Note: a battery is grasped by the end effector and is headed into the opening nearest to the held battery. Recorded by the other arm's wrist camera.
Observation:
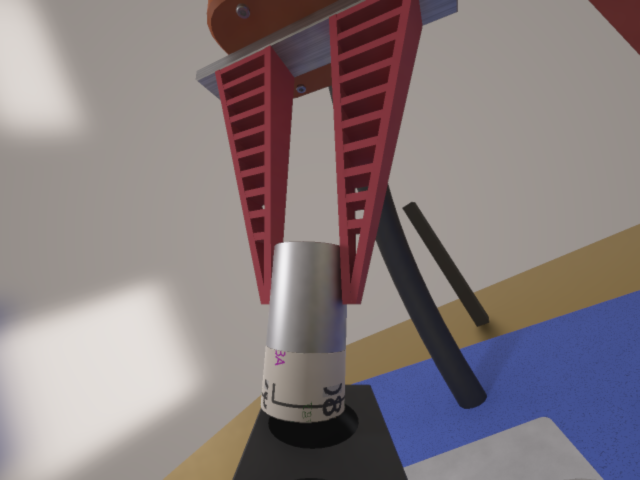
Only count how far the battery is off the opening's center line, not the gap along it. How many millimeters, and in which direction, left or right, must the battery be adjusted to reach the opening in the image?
3 mm, right

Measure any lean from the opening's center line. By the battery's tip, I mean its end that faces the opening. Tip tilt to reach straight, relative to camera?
8.2° away from the camera.

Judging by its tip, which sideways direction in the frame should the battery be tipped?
Right

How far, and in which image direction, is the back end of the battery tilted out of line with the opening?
3.1° to the right

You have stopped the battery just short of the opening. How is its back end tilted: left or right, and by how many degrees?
Right, 3.1°

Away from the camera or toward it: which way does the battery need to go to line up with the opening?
toward

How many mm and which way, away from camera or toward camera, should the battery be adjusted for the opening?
4 mm toward the camera.

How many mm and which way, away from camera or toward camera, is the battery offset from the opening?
4 mm away from the camera.
